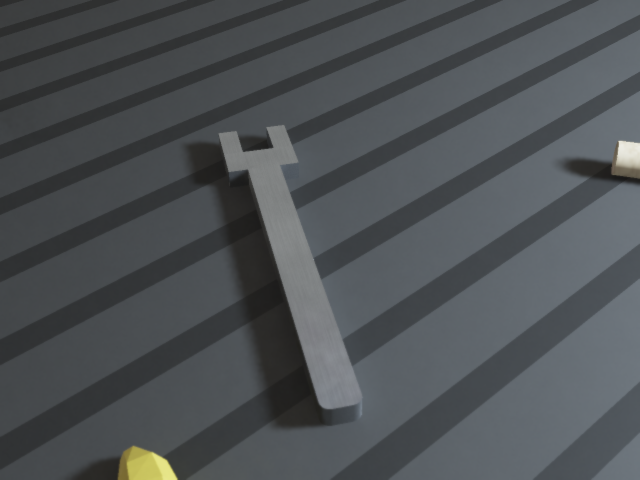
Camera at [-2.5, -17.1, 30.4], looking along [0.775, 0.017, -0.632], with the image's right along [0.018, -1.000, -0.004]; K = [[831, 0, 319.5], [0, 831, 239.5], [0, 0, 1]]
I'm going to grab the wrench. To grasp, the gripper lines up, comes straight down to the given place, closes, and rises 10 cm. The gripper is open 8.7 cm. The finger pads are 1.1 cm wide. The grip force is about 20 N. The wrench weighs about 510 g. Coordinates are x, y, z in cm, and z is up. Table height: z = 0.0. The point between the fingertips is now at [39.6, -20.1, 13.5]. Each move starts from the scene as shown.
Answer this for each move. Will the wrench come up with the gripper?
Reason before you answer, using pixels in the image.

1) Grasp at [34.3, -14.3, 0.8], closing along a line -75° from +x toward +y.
Open fingertips: [208, 245] and [357, 221]
Their height above the table: 0.8 cm
Way in: clear.
The fingers overlap it by 0.4 cm from their tips.
Width at the pads: 1.9 cm
Once gripped, the pads press on it head-on.
Weight: about 510 g
Center of mass: [284, 236], 0.1 cm horizontally from the middle of where it's gripped
The pads can hold that.
Answer: Yes

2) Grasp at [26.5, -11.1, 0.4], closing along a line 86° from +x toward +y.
Open fingertips: [127, 331] and [298, 342]
Their height above the table: 0.4 cm
Way in: a finger hits the wrench at [308, 325].
Answer: No

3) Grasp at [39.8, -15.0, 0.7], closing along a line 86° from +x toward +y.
Open fingertips: [230, 175] and [369, 182]
Their height above the table: 0.7 cm
Way in: a finger hits the wrench at [230, 166].
Answer: No
